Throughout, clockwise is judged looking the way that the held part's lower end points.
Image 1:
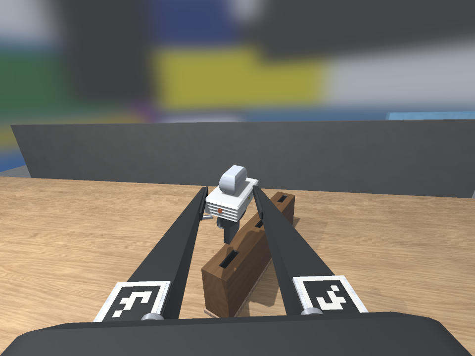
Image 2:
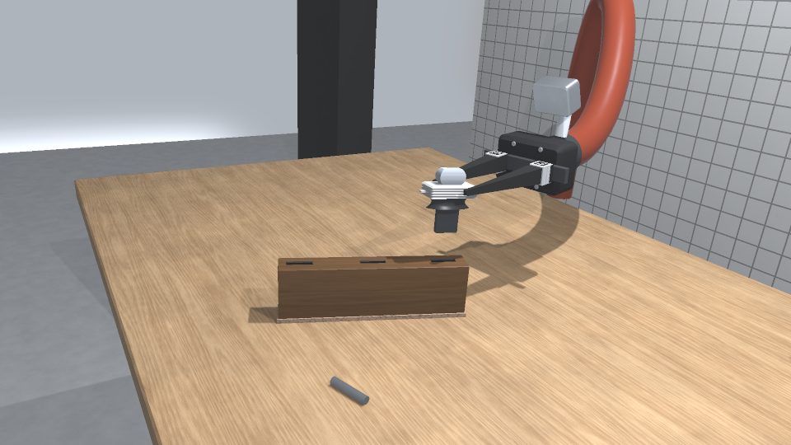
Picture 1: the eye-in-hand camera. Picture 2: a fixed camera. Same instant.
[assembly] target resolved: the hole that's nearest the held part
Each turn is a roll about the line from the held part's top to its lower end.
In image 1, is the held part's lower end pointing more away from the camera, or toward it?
away

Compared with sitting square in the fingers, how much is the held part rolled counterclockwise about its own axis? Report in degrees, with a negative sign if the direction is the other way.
-24

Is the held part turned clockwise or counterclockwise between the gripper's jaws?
clockwise
